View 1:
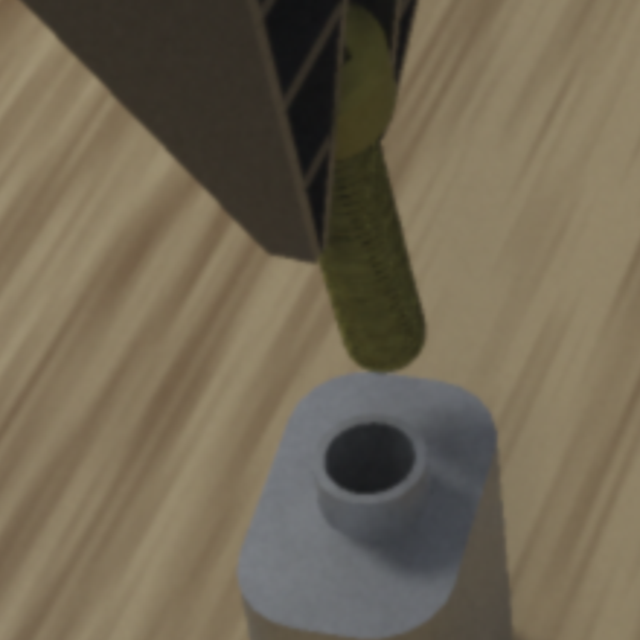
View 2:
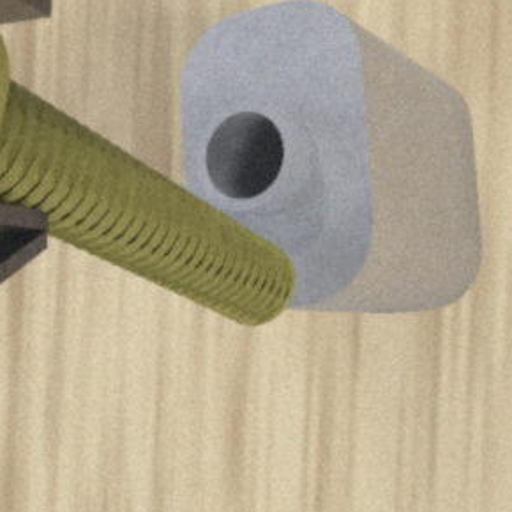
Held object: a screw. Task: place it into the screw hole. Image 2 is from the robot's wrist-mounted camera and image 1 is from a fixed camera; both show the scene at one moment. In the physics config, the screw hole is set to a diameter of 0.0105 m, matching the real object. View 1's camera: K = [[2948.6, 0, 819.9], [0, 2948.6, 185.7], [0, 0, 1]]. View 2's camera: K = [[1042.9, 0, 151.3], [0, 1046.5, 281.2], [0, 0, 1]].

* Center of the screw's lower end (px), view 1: (385, 338)

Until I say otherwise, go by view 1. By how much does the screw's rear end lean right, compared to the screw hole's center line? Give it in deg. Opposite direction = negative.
-4

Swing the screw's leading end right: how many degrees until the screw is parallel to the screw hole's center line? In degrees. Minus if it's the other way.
-4

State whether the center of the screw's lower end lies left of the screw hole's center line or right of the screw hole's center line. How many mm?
Right, 3.5 mm
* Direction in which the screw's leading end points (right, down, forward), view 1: [0.00, 0.51, 0.86]
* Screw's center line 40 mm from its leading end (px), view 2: (37, 164)

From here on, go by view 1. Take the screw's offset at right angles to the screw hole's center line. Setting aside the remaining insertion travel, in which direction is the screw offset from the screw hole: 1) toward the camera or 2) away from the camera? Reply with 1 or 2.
2

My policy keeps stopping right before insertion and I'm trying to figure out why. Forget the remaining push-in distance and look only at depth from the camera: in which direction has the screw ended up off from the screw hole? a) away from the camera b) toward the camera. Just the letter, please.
a
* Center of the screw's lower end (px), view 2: (258, 285)
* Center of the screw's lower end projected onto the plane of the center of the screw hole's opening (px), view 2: (268, 286)
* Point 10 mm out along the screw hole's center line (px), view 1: (362, 403)
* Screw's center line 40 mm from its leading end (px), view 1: (338, 162)
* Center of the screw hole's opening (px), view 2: (244, 155)
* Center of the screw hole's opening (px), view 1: (369, 458)

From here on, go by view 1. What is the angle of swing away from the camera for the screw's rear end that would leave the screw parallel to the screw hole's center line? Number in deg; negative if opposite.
12

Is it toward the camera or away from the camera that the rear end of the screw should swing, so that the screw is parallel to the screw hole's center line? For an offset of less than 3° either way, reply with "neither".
Away
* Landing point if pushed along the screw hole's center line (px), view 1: (387, 351)
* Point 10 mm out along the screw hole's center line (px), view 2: (201, 142)
